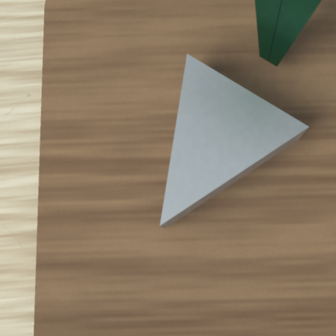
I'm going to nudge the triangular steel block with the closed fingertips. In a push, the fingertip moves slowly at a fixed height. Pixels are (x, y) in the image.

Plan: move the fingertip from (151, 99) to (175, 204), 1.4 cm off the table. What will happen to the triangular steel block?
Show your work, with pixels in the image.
In the image, it goes mostly down.
The center of mass is at (218, 140).
The push's line passes left of the center of mass.
Pushing down, left of the center of mass, turns it counterclockwise.
Answer: It slides, and turns counterclockwise by about 15° (seen from above).
